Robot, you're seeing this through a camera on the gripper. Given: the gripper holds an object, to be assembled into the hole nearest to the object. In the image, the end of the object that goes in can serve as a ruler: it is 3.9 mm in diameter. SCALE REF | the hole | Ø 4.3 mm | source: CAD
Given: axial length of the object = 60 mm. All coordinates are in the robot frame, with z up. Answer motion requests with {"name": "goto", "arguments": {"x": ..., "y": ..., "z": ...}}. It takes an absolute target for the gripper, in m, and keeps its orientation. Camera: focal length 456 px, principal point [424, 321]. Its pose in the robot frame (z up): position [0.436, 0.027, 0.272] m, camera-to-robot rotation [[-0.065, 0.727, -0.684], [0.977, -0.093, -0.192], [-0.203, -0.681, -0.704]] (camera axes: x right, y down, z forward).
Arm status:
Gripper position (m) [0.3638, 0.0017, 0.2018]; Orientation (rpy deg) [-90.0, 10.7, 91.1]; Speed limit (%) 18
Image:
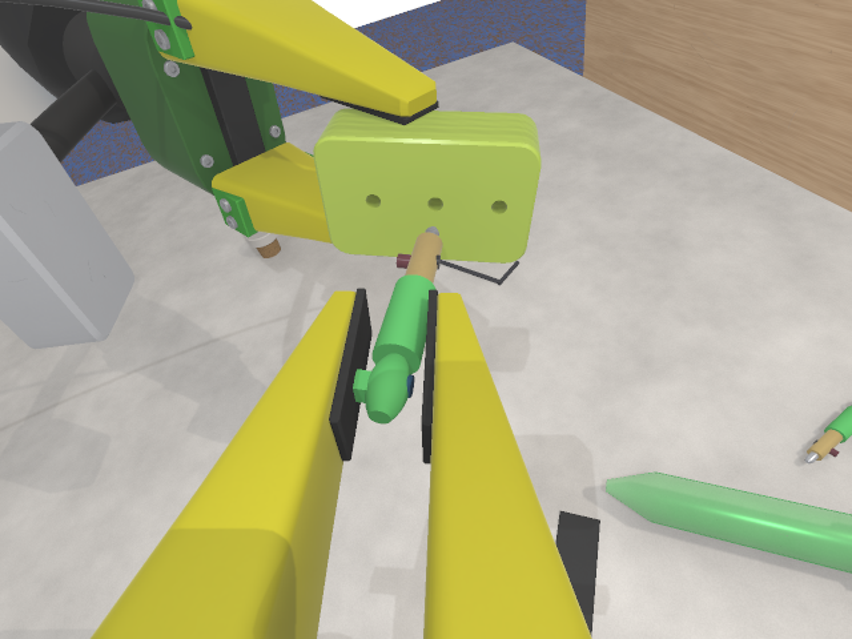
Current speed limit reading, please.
18%

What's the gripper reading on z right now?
0.2018 m

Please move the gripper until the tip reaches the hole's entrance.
{"name": "goto", "arguments": {"x": 0.3588, "y": 0.0030, "z": 0.2065}}
